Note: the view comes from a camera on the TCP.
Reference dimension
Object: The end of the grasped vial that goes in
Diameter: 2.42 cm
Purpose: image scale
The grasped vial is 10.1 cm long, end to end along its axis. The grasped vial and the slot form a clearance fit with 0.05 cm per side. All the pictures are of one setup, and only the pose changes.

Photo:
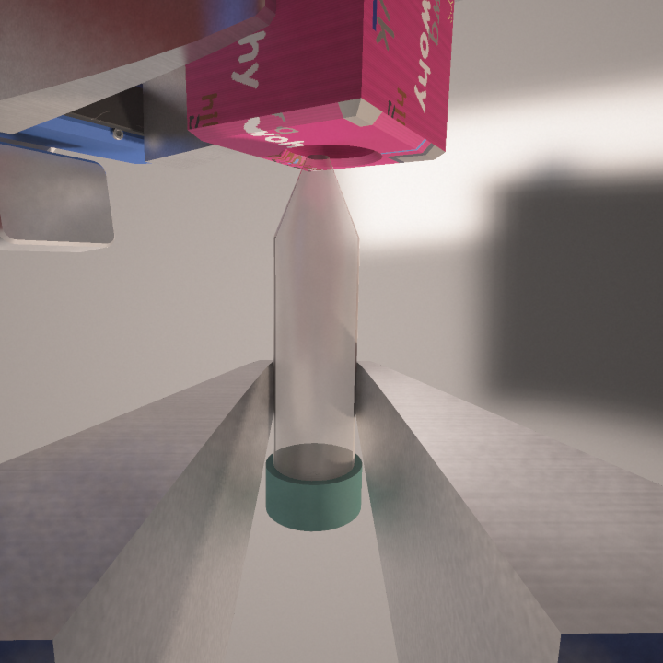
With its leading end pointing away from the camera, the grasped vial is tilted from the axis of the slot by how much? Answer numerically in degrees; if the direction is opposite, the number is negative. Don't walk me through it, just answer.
2

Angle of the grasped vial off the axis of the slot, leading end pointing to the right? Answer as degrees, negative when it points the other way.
0

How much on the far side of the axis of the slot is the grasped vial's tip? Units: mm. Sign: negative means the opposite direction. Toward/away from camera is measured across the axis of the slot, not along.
-5.0
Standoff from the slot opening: 1.2 mm

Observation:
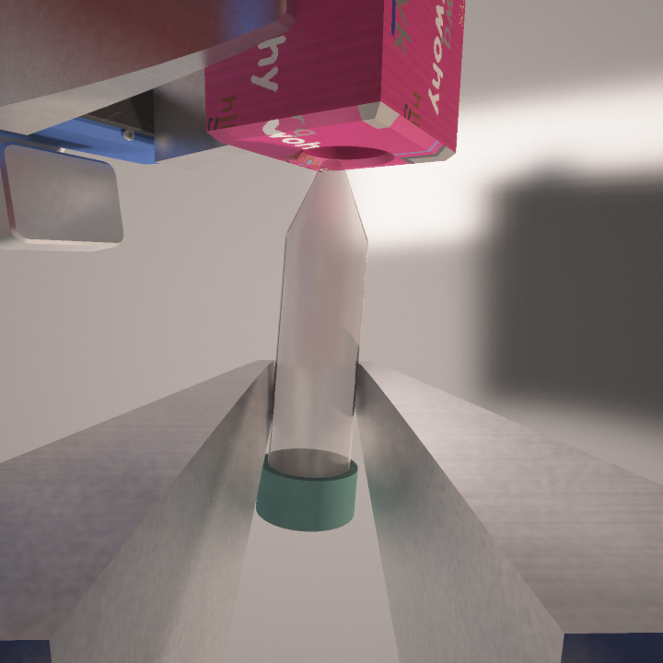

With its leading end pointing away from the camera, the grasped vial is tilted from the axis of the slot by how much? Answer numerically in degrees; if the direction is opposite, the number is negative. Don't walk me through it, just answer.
8

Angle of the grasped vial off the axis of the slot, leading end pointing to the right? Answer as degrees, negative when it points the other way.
4

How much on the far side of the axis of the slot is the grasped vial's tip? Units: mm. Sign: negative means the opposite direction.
-0.3
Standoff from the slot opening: 1.7 mm

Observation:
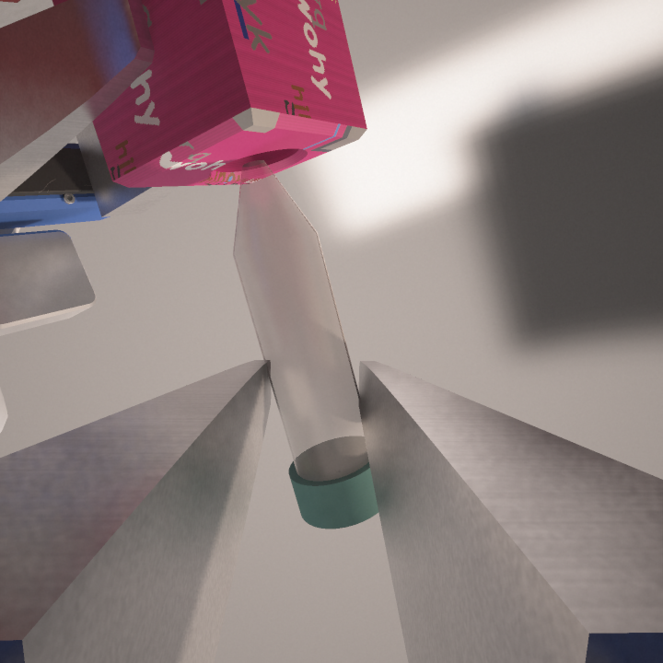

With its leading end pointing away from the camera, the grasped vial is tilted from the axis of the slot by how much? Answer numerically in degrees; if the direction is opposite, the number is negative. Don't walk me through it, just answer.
0

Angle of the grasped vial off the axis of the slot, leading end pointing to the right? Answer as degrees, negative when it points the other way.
0

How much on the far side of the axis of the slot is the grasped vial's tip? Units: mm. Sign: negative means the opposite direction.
-9.3
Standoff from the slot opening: 1.0 mm

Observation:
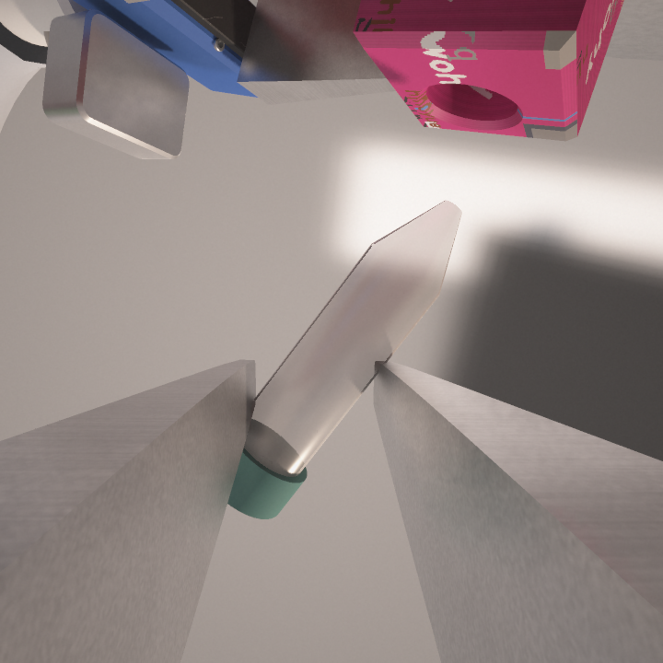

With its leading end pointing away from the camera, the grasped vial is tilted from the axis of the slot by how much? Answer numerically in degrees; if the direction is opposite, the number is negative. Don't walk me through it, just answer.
6

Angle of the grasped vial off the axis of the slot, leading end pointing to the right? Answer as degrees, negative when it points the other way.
21

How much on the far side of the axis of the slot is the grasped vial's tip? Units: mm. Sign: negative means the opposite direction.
-2.1
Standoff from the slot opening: 26.8 mm

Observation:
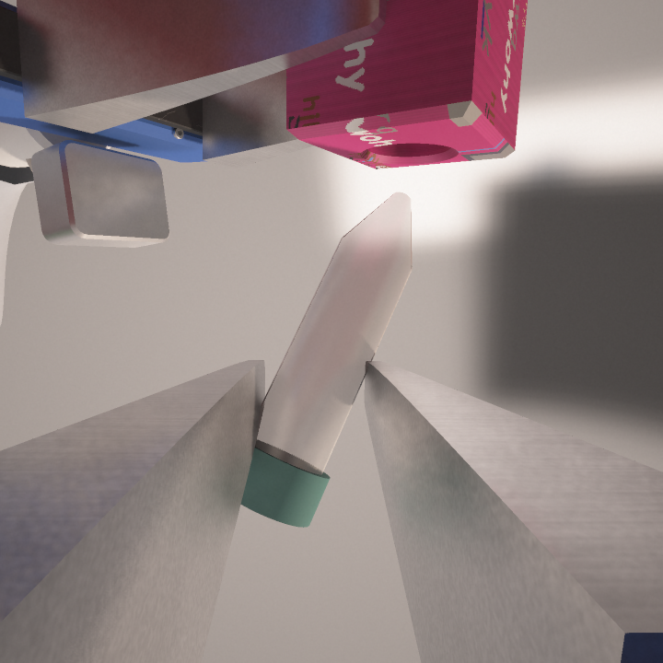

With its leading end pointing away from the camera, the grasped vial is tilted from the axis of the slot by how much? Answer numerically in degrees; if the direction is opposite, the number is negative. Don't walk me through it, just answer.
25

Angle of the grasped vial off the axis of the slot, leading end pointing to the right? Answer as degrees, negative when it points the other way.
20

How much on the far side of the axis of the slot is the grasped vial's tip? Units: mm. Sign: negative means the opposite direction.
6.3
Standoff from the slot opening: 11.8 mm
